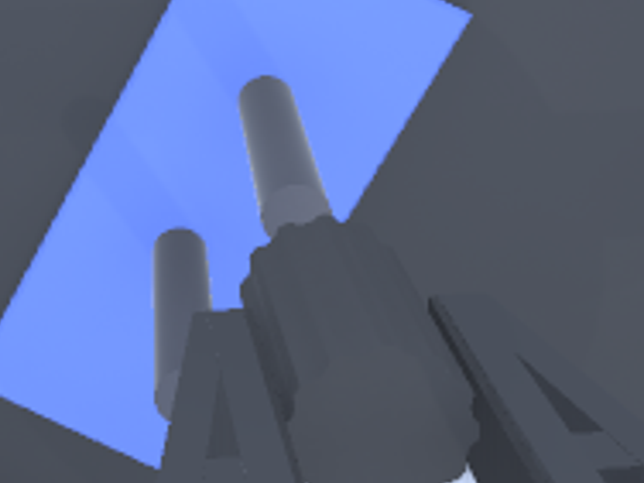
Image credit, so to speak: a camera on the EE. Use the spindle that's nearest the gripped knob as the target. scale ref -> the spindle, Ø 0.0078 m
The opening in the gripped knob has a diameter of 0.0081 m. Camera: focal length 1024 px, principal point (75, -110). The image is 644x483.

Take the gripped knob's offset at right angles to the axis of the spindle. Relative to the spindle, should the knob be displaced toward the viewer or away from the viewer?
Away from the viewer

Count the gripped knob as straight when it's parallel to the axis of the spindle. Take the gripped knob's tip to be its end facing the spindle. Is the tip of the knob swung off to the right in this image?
No.

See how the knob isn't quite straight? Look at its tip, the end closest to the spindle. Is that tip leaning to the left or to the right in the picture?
Left
